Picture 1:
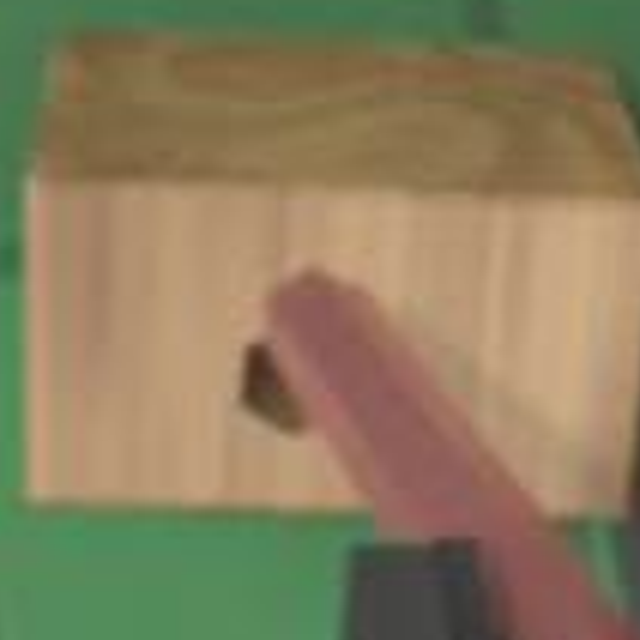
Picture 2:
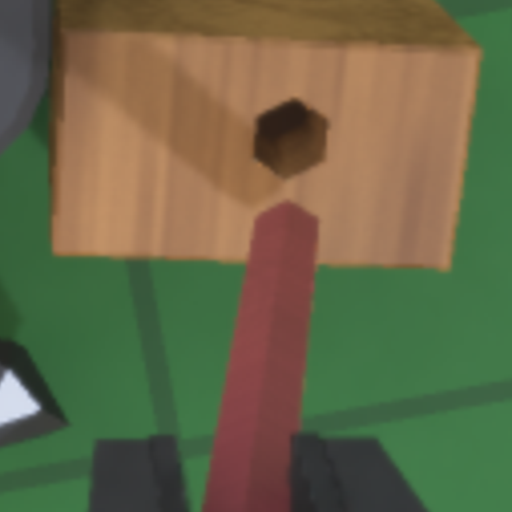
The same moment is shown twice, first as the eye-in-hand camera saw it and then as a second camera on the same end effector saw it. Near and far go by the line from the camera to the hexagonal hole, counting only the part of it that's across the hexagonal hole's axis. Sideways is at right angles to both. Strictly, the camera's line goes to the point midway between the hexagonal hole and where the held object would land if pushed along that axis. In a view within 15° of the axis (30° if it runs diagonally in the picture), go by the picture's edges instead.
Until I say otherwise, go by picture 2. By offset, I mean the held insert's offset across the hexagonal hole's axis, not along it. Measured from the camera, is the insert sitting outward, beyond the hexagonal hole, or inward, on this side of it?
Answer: Outward

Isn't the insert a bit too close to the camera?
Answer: No

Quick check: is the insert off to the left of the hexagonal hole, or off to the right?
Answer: It's off to the left.

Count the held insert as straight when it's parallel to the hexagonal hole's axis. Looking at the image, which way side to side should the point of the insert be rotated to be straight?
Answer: Left

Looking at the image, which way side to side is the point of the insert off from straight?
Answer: Right
